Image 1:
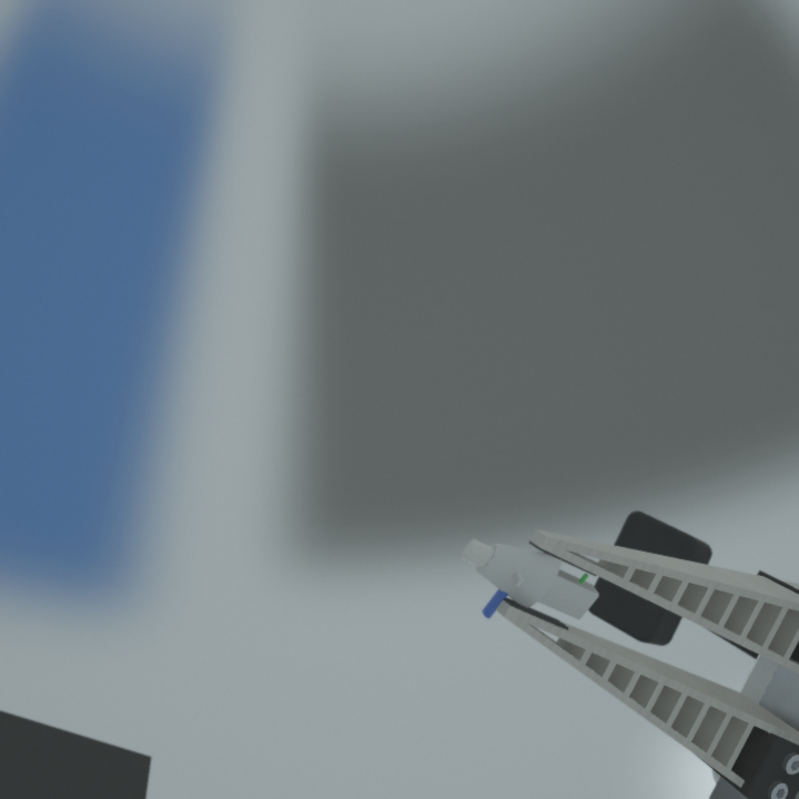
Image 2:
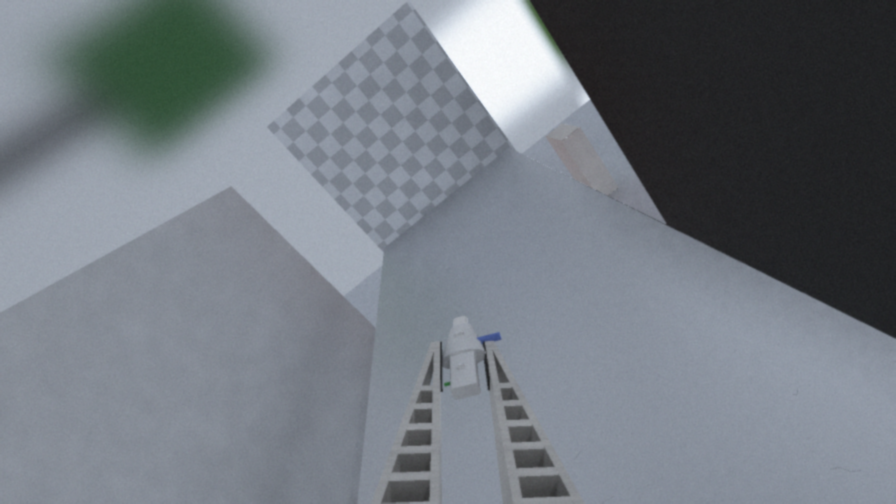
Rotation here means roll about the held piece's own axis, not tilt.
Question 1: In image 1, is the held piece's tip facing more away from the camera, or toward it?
toward
